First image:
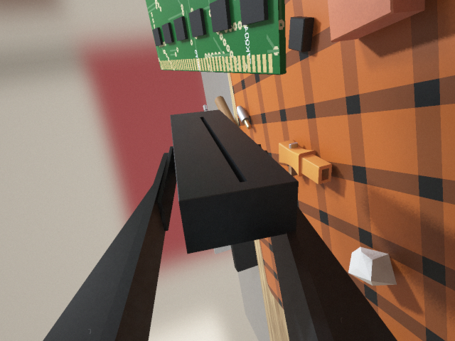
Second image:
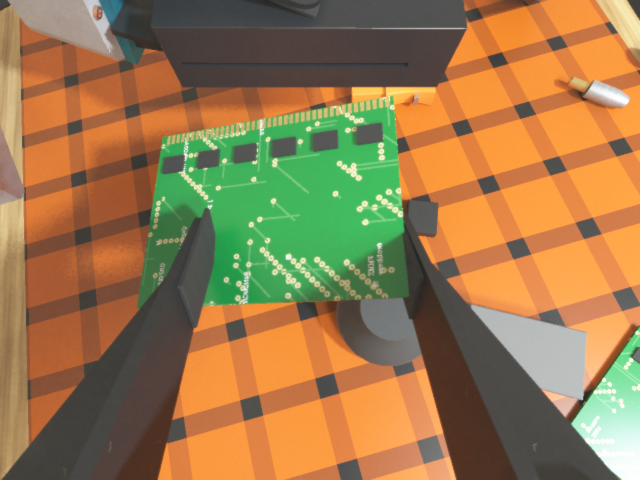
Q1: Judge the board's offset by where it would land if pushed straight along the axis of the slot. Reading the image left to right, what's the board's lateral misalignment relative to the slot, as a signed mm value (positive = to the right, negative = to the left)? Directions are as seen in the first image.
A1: -3.6 mm
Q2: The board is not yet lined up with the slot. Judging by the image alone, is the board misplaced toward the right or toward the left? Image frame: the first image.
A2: Toward the left
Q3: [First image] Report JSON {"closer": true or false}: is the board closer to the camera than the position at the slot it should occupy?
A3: {"closer": true}
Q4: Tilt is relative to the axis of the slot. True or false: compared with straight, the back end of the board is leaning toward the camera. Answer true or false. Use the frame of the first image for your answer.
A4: true
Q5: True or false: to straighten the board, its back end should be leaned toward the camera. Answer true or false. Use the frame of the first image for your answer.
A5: false
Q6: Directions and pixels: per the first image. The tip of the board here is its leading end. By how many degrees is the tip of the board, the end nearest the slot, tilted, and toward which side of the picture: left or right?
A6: 3° to the right
